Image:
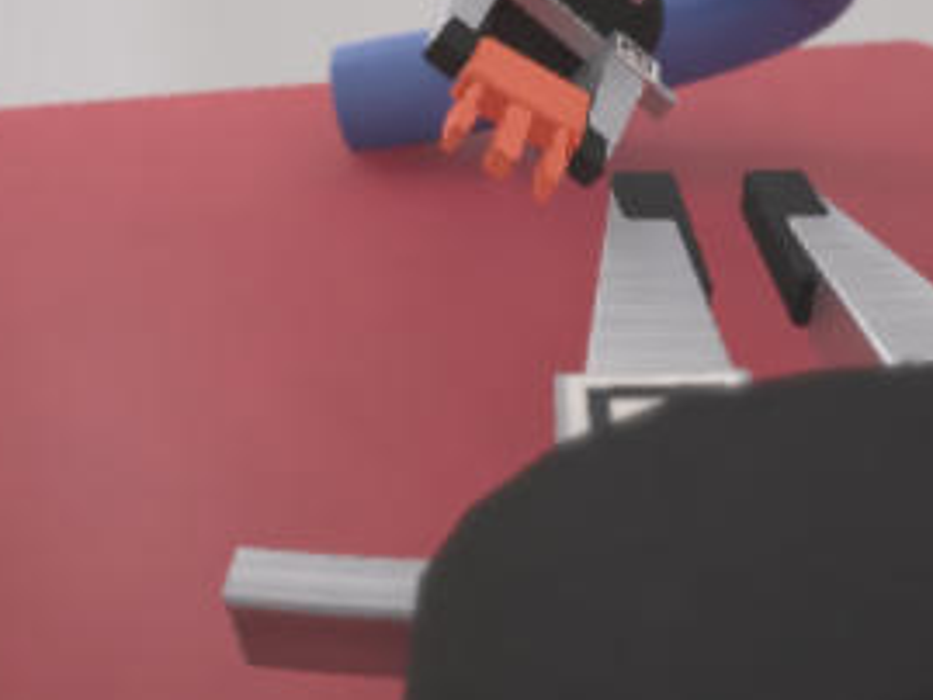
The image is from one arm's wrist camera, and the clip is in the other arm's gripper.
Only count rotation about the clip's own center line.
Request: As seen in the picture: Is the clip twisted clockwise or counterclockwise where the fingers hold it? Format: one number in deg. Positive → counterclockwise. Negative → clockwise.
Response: 10
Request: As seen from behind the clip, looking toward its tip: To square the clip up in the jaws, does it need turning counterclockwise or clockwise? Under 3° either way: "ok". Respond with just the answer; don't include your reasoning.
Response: Counterclockwise
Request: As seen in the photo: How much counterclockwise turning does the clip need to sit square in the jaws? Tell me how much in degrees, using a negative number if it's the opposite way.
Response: -10
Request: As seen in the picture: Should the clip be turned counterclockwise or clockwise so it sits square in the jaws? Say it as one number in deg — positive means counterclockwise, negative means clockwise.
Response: -10
